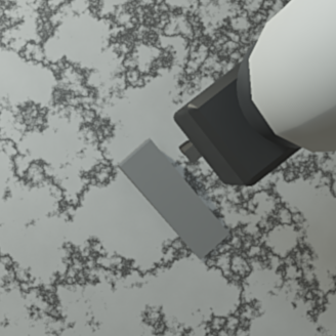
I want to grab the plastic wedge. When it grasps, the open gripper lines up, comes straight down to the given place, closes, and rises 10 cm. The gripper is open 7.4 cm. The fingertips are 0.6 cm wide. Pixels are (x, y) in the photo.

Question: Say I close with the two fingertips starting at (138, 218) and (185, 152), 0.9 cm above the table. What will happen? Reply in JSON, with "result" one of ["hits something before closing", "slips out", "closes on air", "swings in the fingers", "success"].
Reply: {"result": "success"}
